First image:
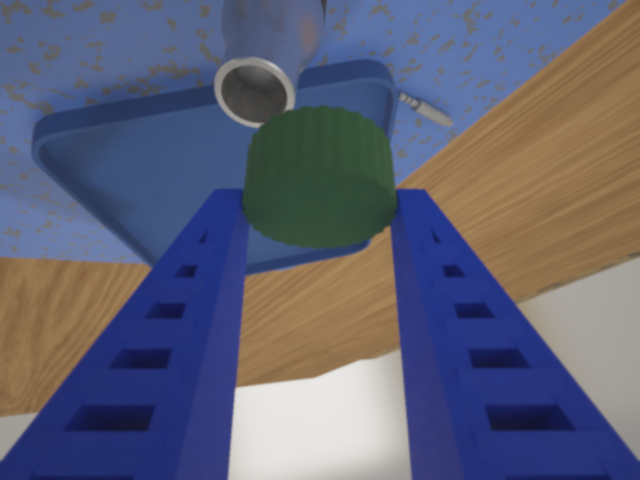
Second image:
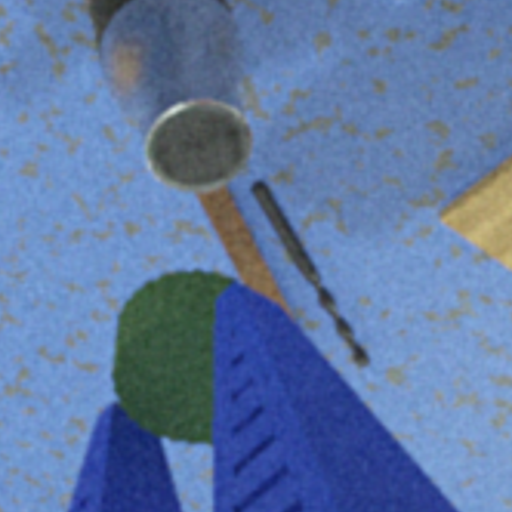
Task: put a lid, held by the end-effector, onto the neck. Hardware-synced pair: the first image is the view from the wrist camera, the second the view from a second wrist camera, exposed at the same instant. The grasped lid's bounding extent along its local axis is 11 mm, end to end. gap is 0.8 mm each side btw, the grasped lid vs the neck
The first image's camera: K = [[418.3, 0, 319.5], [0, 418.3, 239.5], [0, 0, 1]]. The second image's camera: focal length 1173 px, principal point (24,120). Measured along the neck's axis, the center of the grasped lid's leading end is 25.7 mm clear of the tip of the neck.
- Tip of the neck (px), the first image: (254,96)
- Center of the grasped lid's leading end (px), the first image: (319,158)
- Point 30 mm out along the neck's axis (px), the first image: (227,198)
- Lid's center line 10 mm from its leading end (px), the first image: (319,209)
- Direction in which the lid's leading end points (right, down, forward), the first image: [0.00, -0.88, 0.47]
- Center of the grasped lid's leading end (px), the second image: (195,333)
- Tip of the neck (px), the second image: (199,148)
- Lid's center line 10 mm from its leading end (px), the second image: (195,377)
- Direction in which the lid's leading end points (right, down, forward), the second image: [0.12, -0.47, 0.87]
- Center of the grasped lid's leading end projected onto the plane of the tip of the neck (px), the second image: (171,233)
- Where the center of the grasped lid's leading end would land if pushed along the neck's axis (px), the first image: (327,71)
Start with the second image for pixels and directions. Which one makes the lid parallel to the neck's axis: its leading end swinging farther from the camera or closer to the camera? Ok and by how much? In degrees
4° closer
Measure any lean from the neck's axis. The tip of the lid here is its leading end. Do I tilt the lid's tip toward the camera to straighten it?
Yes.
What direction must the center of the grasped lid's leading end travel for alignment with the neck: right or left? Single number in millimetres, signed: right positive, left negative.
+8.2
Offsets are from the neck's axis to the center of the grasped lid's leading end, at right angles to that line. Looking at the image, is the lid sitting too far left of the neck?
Yes
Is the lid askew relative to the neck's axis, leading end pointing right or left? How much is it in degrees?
8° right
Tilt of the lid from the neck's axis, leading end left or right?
Right
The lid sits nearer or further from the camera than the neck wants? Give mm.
Further, 15.1 mm.
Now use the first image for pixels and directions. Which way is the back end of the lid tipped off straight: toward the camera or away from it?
The back end is tipped away from the camera.
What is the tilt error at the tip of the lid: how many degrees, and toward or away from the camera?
8° toward the camera
